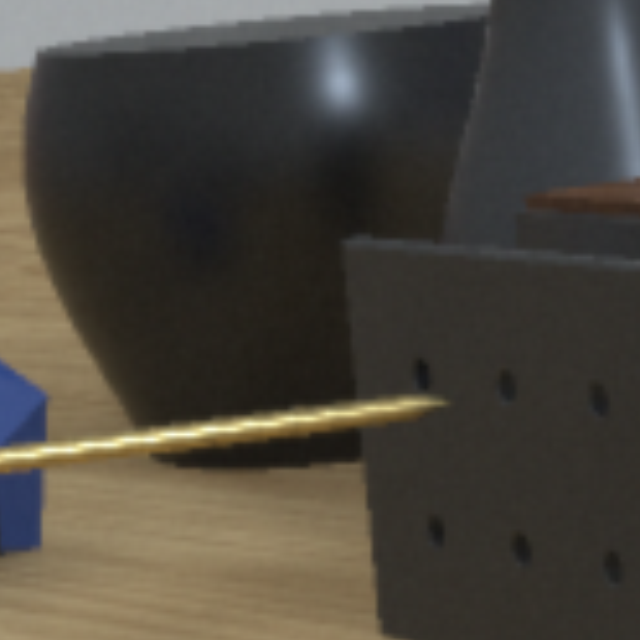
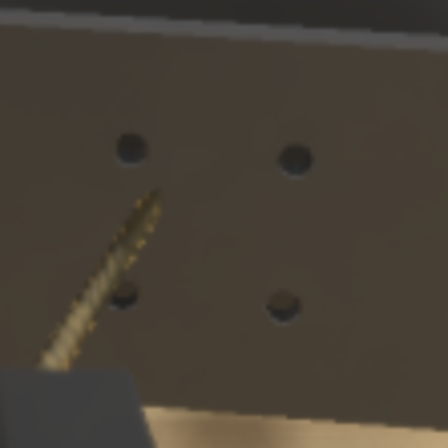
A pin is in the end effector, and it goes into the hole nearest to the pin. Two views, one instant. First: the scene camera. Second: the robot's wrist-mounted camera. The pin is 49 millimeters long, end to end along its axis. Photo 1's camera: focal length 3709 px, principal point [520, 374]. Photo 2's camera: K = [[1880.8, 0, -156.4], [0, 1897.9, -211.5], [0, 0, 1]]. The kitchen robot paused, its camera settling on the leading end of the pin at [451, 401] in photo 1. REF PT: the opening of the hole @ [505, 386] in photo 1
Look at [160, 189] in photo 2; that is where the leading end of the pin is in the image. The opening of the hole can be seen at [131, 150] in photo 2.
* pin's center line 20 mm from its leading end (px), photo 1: [187, 436]
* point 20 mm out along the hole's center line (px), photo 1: [275, 429]
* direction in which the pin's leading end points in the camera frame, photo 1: [0.96, -0.12, 0.25]
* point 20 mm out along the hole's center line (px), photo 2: [138, 284]
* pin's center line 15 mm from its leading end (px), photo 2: [101, 284]
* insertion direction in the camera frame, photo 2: [0.12, -0.26, 0.96]
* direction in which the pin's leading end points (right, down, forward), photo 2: [0.41, -0.24, 0.88]
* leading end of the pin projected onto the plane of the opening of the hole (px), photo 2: [157, 152]
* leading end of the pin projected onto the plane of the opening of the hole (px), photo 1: [519, 389]
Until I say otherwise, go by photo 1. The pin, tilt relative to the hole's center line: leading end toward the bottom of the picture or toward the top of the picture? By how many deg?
3 deg down
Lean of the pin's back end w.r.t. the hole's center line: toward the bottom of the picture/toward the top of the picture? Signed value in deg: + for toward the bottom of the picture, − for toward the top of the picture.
-3
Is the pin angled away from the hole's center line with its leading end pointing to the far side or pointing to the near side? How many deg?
17 deg to the near side
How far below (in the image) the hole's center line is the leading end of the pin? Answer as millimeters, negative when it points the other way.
0.4
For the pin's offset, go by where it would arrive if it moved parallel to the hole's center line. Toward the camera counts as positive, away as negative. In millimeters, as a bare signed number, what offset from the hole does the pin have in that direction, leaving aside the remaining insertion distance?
2.0
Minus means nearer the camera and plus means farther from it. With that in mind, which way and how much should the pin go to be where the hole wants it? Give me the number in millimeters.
+2.0 mm
